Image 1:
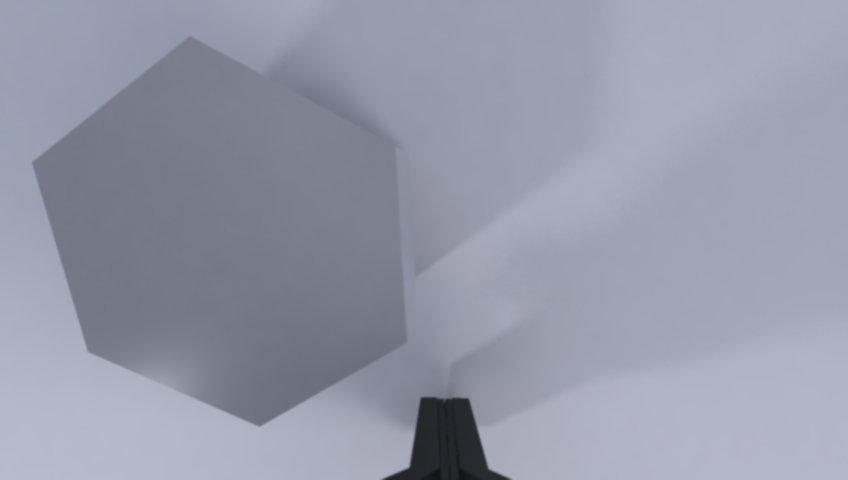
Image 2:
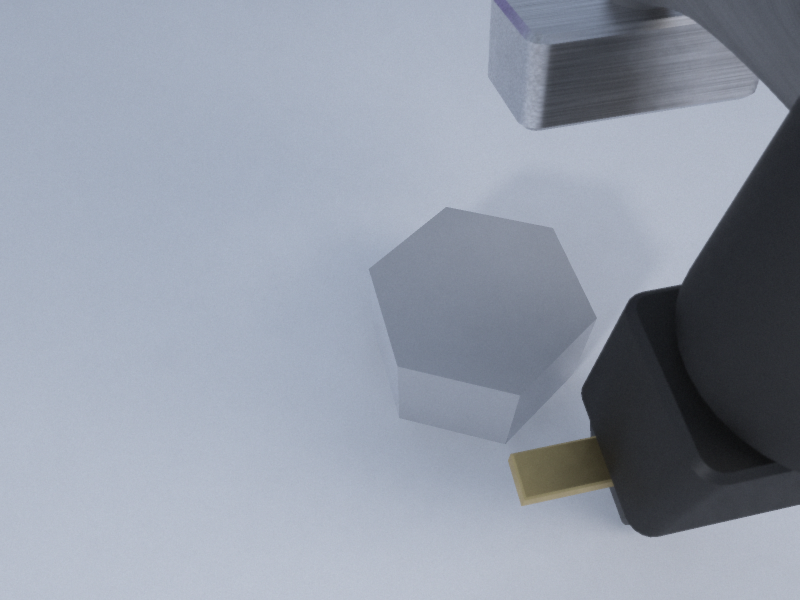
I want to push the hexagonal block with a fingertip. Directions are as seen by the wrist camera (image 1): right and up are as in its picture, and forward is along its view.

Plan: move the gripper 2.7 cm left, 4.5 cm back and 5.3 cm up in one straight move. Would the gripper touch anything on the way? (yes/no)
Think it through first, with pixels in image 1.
Path of the gripper's tip: (443, 427) to (299, 263)
Height above the table: 0.7 cm to 3.9 cm
After 3.3 cm, a finger hits the hexagonal block at (335, 380).
Answer: yes
